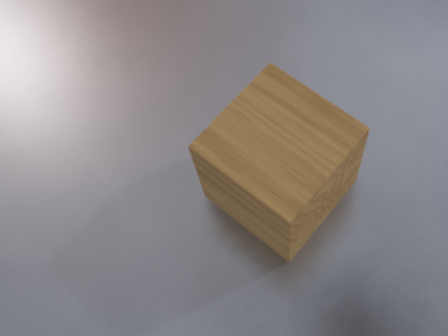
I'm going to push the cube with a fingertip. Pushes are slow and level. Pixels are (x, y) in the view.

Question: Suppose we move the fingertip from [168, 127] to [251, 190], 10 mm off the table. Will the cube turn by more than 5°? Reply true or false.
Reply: true
